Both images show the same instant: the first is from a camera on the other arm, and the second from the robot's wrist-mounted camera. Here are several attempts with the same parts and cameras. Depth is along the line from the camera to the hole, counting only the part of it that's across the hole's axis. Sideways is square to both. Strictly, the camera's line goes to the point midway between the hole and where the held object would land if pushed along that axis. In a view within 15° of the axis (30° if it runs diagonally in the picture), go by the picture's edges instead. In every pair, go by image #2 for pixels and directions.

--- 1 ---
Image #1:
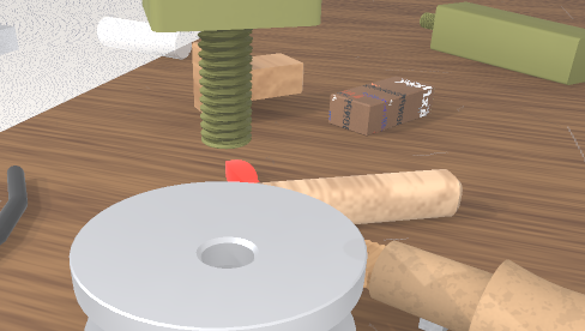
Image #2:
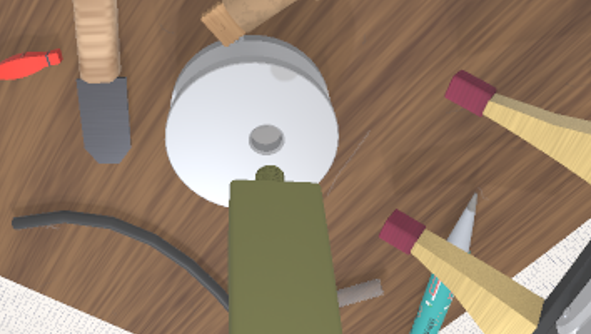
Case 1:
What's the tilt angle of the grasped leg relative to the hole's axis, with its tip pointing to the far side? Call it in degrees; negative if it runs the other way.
0
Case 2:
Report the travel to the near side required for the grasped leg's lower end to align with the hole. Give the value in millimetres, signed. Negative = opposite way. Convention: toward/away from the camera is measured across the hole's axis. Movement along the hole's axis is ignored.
0.0

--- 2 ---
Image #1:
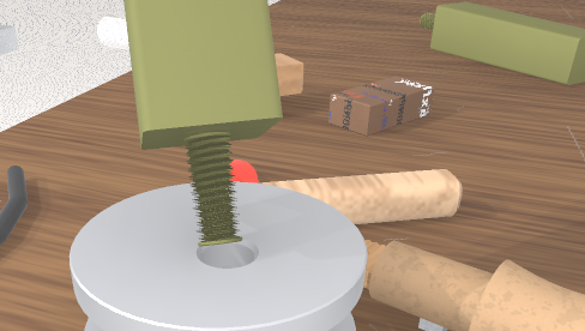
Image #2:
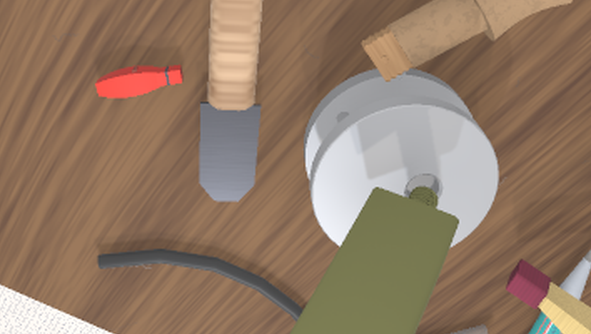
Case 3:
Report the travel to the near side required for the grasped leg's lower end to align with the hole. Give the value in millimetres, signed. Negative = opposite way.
1.4

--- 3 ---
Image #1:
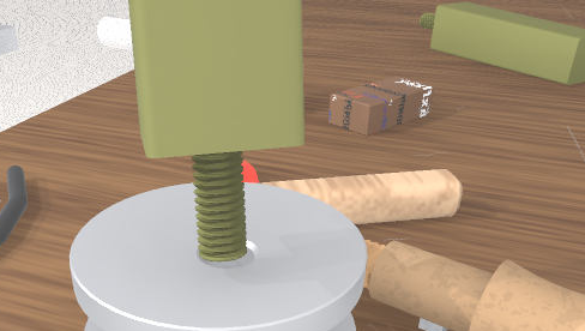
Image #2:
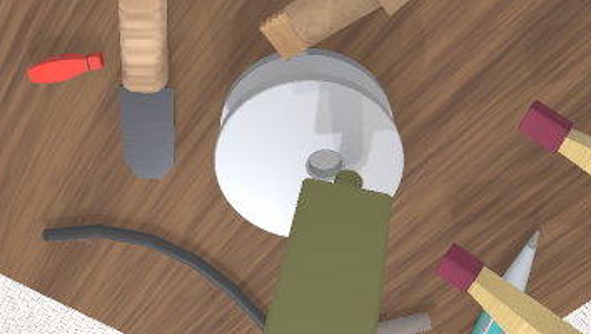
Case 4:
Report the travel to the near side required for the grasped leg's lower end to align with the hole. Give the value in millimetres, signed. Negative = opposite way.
4.1

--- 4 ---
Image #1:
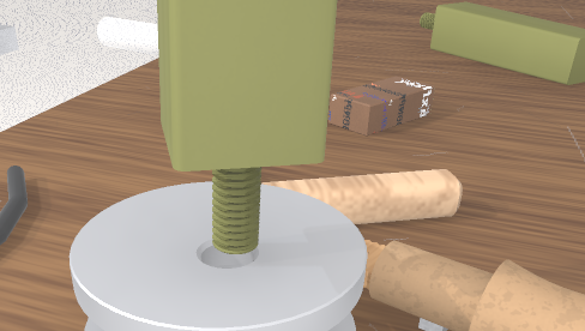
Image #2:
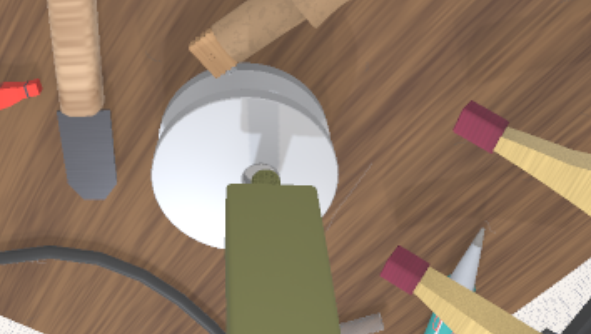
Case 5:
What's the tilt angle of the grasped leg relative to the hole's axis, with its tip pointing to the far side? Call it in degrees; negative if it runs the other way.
1
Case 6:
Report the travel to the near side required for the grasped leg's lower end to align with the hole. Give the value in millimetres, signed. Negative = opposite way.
-1.2

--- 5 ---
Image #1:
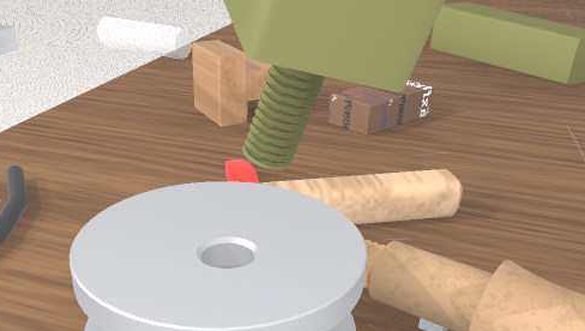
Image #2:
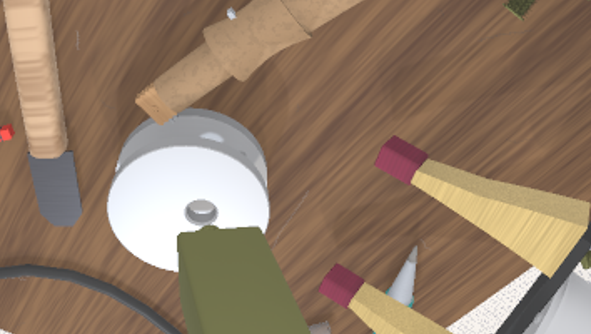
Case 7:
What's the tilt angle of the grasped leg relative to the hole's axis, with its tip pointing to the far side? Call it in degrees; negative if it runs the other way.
16
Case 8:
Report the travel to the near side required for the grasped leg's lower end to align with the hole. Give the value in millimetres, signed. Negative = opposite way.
-7.2

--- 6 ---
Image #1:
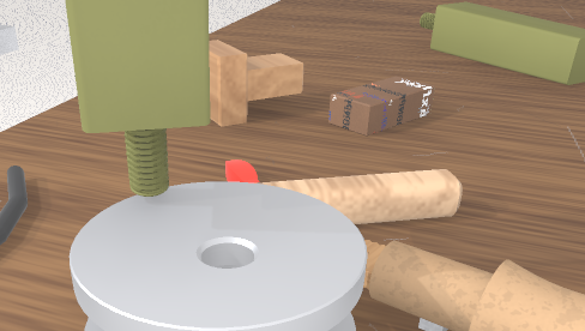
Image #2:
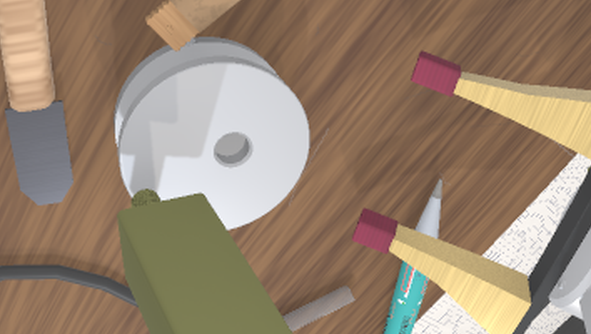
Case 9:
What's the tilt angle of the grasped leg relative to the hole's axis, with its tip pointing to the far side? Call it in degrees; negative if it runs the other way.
-2
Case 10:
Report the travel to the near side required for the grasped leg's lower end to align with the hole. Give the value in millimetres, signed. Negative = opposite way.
5.9
